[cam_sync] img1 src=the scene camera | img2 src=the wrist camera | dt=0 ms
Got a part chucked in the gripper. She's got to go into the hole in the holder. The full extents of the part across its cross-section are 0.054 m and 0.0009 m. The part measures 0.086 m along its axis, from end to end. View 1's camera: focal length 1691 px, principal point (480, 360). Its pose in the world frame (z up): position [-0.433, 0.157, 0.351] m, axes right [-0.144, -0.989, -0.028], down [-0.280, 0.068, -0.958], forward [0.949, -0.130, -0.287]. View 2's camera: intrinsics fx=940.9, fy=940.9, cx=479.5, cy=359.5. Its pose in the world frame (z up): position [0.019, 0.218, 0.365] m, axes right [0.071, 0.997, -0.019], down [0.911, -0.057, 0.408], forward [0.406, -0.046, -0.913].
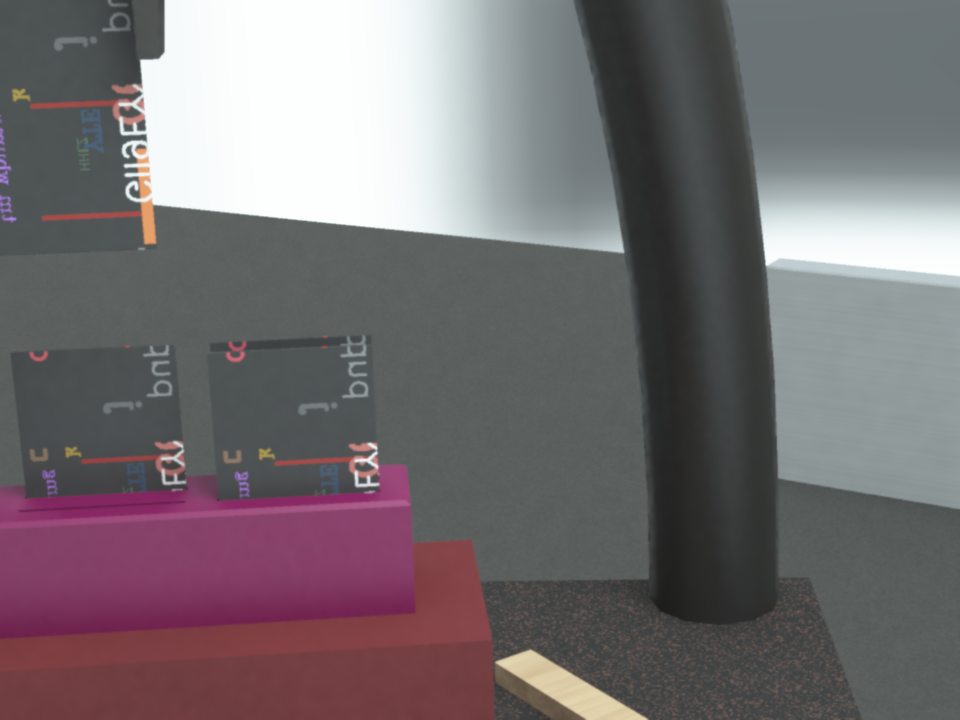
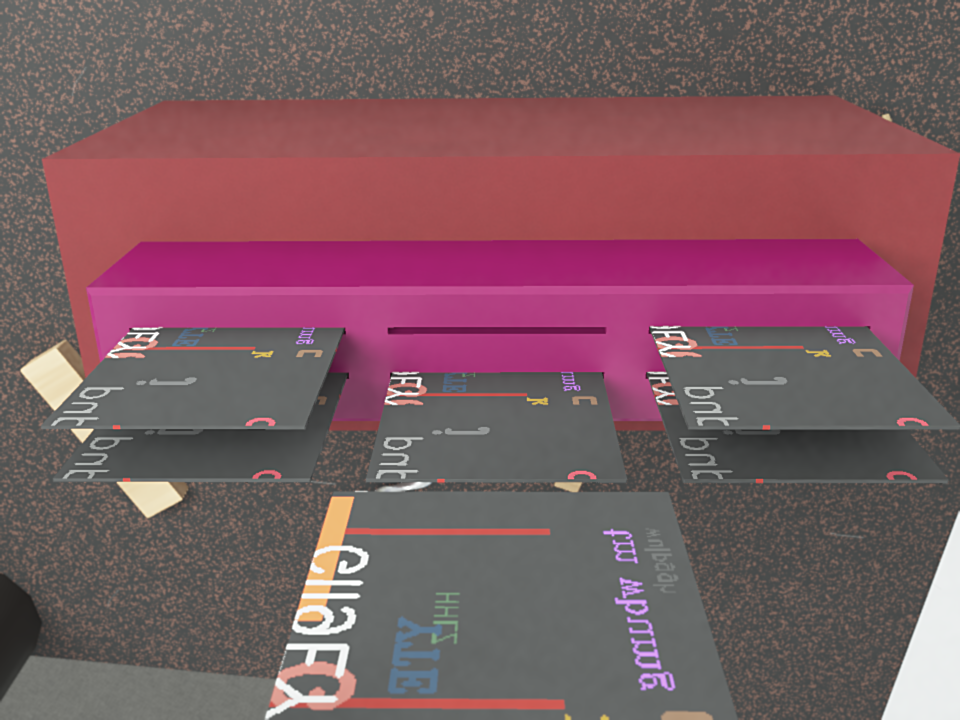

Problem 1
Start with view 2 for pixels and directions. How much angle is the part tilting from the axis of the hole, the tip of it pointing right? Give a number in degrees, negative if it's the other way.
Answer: 0
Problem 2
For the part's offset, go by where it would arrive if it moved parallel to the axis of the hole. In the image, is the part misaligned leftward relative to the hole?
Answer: No
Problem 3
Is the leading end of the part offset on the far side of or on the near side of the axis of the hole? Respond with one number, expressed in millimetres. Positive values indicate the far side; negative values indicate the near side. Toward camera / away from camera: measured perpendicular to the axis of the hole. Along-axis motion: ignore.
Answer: -8.0
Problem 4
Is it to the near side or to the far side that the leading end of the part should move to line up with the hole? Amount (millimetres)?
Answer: Far side, 8.0 mm
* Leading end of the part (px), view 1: (69, 252)
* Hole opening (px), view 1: (102, 506)
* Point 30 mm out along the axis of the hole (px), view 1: (93, 421)
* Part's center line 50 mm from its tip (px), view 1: (53, 93)
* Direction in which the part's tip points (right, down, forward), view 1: [0.03, 0.96, 0.29]
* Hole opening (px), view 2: (496, 330)
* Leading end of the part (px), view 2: (500, 493)
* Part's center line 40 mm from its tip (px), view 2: (500, 668)
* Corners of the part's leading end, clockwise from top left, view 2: (342, 490), (659, 491), (659, 496), (342, 495)
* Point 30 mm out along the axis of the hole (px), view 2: (496, 381)
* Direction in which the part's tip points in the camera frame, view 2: [0.02, -0.41, 0.91]
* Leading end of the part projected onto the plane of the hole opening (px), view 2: (500, 300)
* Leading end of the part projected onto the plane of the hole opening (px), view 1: (96, 515)
